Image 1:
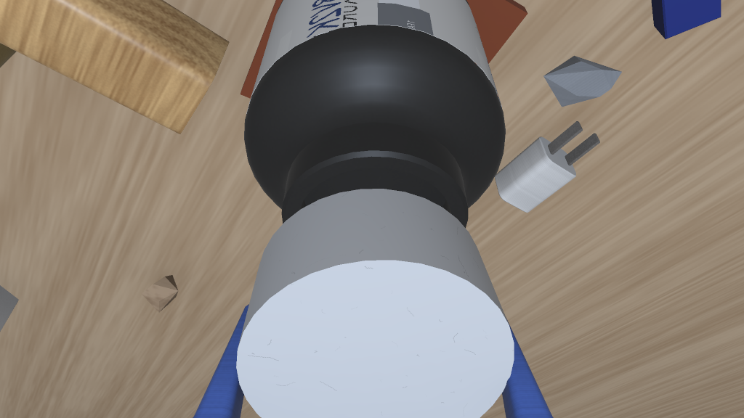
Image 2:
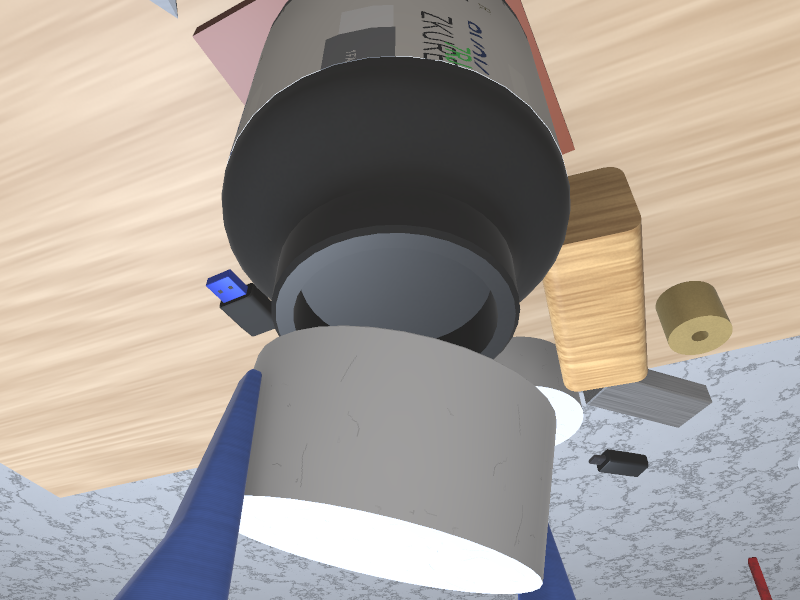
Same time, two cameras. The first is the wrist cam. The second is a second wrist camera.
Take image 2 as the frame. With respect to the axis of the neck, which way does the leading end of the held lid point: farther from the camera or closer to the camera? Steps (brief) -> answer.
If it were straight, the held lid would be seen about 56° from end-on
It's seen about 68° from end-on
Its rear end leans 68 - 56 = 12° farther from the camera, so its leading end points closer to the camera
Answer: Closer

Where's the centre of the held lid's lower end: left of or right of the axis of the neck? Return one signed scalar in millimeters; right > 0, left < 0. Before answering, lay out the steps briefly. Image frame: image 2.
Leading end at (403, 401), neck at (395, 323)
Gap along the axis ≈ 20.5 mm
Pushed straight on, it lands at (402, 322)
Its miss has a component of 7.2 px right
Scale that way ≈ 4.62 px/mm
Offset = 7.2 / 4.62 = 1.6 mm
Answer: 1.6
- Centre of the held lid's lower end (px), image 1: (371, 286)
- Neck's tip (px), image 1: (375, 224)
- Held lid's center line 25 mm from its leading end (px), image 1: (376, 360)
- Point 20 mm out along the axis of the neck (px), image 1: (375, 282)
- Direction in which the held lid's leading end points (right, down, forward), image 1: [-0.05, -0.50, 0.86]
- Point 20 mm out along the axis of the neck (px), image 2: (395, 400)
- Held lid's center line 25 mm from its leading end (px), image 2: (374, 532)
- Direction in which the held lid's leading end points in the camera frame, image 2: [0.20, -0.84, 0.51]
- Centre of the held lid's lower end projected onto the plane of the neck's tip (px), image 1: (371, 227)
